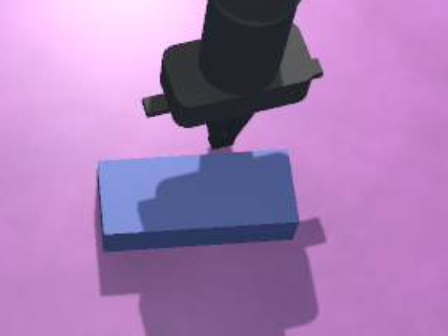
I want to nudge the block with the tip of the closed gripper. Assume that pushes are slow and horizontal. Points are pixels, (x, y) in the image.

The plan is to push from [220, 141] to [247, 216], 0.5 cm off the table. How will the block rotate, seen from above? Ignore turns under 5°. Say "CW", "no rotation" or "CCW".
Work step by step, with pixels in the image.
In the image, it goes mostly down.
The center of mass is at [195, 200]. Projected to the push's height, it's at [194, 206].
The push's line passes right of the center of mass.
Pushing down, right of the center of mass, turns it clockwise.
Answer: CW
